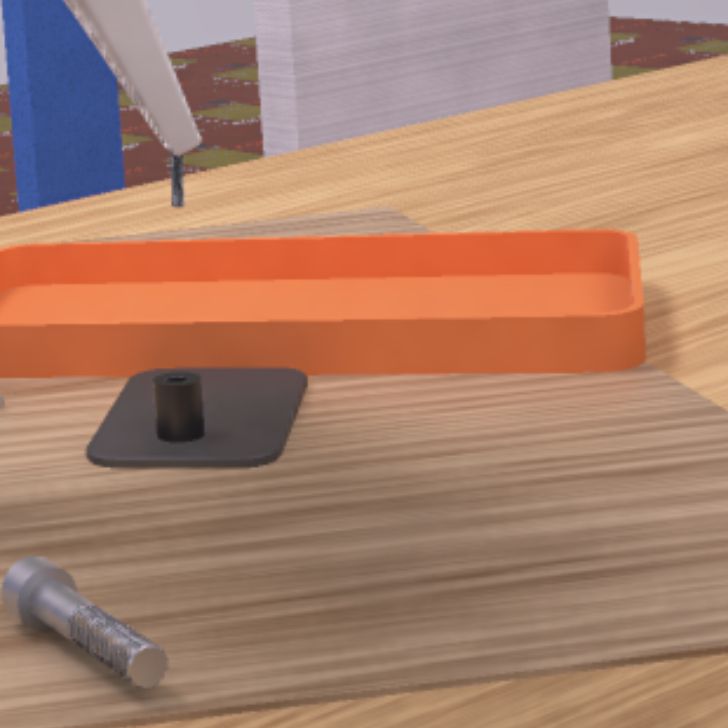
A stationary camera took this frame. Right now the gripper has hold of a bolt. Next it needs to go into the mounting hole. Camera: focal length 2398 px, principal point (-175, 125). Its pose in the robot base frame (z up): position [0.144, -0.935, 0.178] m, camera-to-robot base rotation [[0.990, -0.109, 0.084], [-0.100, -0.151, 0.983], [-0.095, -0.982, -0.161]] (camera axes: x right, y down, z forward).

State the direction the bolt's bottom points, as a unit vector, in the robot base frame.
[0.00, 0.17, -0.98]
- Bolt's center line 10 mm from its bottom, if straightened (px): (174, 161)
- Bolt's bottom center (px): (177, 205)
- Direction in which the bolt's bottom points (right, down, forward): [0.07, 0.94, 0.33]
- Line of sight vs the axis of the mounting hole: 74 deg
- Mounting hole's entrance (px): (176, 378)
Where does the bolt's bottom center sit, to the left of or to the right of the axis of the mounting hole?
Right
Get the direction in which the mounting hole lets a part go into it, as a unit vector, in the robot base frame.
[0.00, 0.00, -1.00]
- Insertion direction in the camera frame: [0.09, 0.98, 0.16]
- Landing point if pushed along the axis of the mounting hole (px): (190, 382)
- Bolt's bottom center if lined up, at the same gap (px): (163, 202)
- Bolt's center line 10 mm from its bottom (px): (176, 163)
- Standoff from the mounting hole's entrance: 41.0 mm
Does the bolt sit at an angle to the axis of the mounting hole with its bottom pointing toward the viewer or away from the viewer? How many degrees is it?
Can't tell exactly from this view: probably between 11 deg toward and 30 deg away. I'd look again from closer, or from another side.
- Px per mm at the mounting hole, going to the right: 4.4
